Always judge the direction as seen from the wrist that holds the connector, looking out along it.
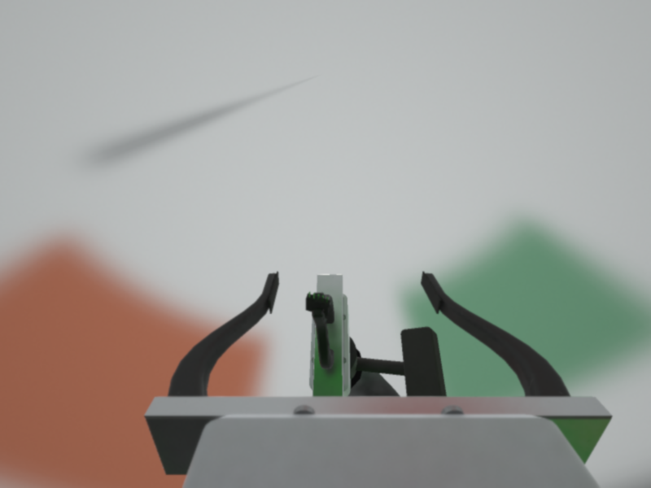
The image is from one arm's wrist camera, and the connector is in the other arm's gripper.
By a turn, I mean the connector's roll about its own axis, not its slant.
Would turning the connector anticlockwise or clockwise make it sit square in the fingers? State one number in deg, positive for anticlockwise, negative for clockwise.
-16
